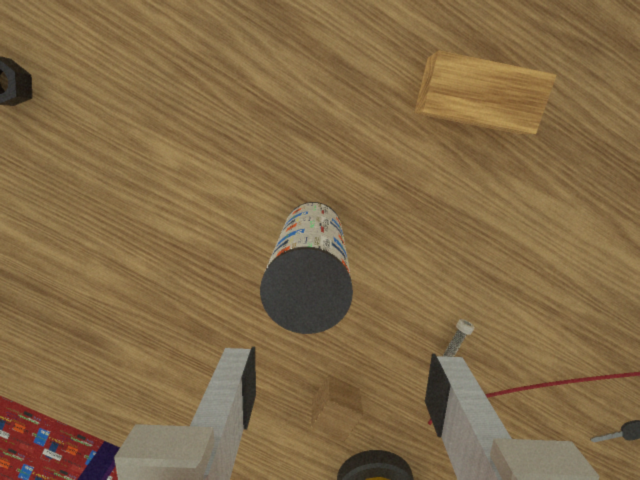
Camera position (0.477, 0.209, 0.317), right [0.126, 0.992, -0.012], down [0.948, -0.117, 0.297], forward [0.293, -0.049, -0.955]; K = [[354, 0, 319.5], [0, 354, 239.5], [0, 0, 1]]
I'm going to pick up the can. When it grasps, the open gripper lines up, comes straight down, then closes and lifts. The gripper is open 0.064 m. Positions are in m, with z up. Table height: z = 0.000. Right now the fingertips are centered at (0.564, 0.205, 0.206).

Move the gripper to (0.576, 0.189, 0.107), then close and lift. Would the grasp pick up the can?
Yes.
